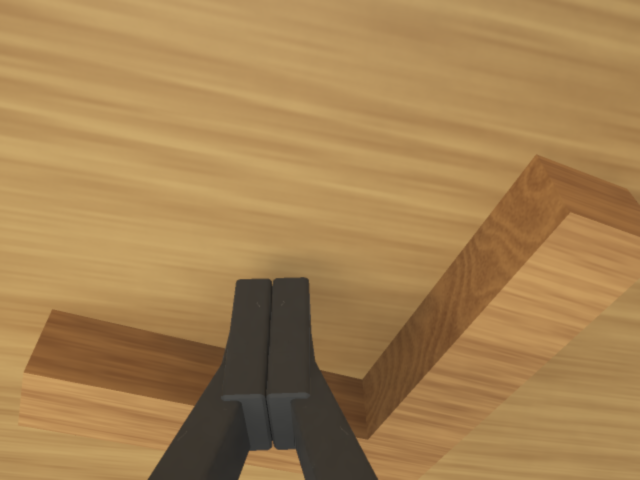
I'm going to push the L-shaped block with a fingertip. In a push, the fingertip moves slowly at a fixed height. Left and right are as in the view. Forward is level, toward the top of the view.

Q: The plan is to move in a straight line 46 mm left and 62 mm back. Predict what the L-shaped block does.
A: It slides, and turns counterclockwise by about 35° (seen from above).

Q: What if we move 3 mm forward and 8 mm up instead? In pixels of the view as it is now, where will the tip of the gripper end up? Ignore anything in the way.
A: (273, 325)

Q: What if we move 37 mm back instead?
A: (282, 398)
